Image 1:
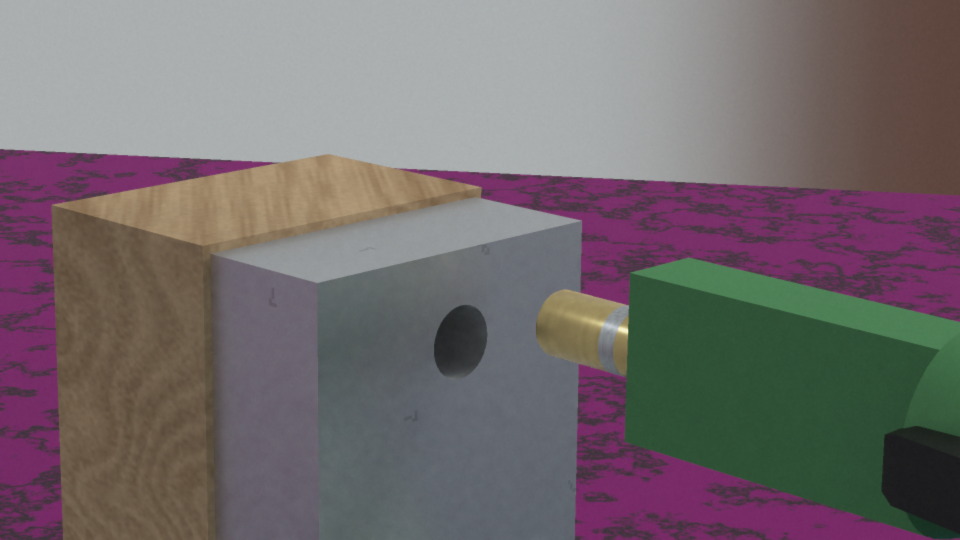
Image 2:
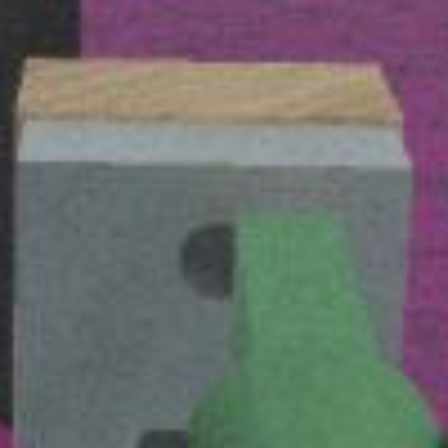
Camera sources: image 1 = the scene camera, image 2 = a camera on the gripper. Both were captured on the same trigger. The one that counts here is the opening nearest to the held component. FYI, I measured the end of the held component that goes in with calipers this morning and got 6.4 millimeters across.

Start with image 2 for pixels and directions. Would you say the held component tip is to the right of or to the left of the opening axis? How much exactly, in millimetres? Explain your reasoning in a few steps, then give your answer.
Tip at (274, 261), opening at (218, 261)
Gap along the axis ≈ 8.4 mm
Pushed straight in, it lands at (268, 232)
Its miss has a component of 54.3 px to the right
Scale that way ≈ 11.05 px/mm
Offset = 54.3 / 11.05 = 4.9 mm
=> 4.9 mm right
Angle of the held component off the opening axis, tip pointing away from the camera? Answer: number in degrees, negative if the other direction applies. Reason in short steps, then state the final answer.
Tip at (274, 261)
30 mm back along its center line: (296, 387)
If it were straight, that would be at (300, 385)
The difference has a component of 1.4 px further from the camera
At about 12.67 px/mm, that's 1.4 / 12.67 = 0.1 mm
Its back end leans asin(0.1 / 30) = 0° that way
=> 0
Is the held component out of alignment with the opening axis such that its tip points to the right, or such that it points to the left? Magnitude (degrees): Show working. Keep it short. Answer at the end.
Tip at (274, 261)
30 mm back along its center line: (296, 387)
If it were straight, that would be at (300, 385)
The difference has a component of 4.2 px to the left
At about 13.66 px/mm, that's 4.2 / 13.66 = 0.3 mm
Its back end leans asin(0.3 / 30) = 1° that way, so its tip points to the right
=> 1° right
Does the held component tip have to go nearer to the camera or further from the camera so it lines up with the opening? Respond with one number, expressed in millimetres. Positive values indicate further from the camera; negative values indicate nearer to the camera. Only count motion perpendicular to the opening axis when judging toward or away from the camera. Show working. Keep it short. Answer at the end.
Image 2: tip at (274, 261), opening at (218, 261)
Image 1: tip at (557, 322), opening at (460, 342)
Let g be the gap along the axis, d the offset away from image 2's camera, and s the offset to the right in image 2
s ≈ 4.9 mm
In image 2 it looks 0.6 mm out along the axis: 0.31 g + 0.95 d - 0.04 s = 0.6
In image 1 it looks 8.3 mm out along the axis: 0.74 g + 0.37 d + 0.56 s = 8.3
Solving: g = 8.5 mm, d = -1.9 mm
=> 1.9
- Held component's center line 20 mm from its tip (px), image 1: (724, 368)
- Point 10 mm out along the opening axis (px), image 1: (537, 363)
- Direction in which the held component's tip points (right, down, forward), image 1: [-0.71, -0.19, 0.68]
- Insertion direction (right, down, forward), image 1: [-0.72, -0.18, 0.67]
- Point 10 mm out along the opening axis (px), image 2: (222, 296)
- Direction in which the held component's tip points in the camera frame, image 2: [0.05, -0.31, 0.95]
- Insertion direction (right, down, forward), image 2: [0.04, -0.31, 0.95]
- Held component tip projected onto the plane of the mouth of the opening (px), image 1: (493, 305)
